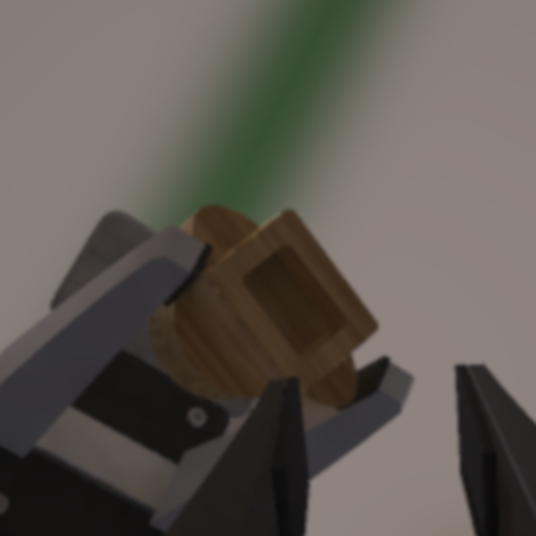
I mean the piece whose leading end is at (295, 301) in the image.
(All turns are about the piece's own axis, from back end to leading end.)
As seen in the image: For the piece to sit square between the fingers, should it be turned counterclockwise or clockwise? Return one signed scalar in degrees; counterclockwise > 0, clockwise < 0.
21

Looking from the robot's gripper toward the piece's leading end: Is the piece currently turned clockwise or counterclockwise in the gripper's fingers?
counterclockwise

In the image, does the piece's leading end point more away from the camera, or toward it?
toward

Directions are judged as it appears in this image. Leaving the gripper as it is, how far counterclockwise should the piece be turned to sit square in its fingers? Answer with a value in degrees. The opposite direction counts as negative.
21
